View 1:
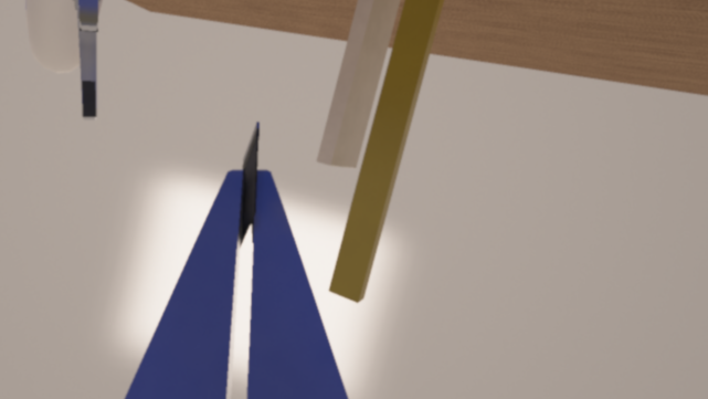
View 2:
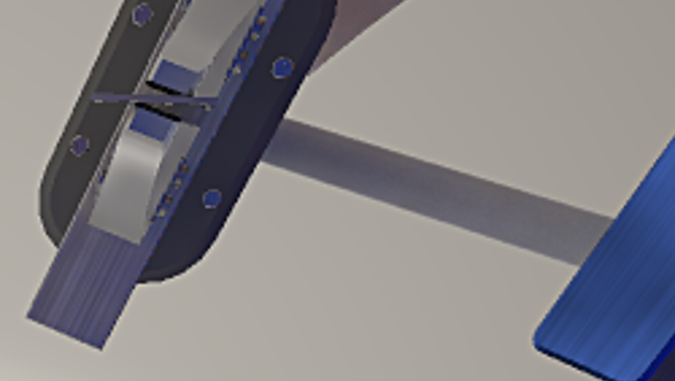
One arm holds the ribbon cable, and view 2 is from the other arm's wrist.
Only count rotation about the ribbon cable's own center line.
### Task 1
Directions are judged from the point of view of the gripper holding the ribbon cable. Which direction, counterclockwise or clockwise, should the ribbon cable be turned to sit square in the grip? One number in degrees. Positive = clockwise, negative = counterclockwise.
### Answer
-17.7
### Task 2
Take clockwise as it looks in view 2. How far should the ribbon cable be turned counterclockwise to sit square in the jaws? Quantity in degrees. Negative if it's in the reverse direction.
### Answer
-17.7
